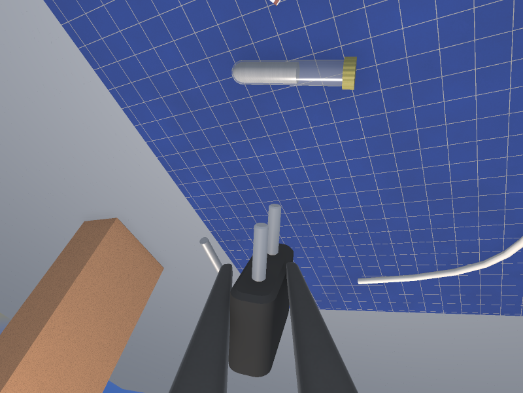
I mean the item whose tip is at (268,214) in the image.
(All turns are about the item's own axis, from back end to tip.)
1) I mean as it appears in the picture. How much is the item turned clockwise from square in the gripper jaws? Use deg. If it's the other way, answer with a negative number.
+15

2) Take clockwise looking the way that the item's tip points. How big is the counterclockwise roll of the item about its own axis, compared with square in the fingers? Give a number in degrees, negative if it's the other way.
+15

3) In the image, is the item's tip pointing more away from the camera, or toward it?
toward

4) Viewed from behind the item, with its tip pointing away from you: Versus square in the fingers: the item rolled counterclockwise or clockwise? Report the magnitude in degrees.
counterclockwise, 15 degrees

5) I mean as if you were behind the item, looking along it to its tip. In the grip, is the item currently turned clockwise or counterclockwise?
counterclockwise
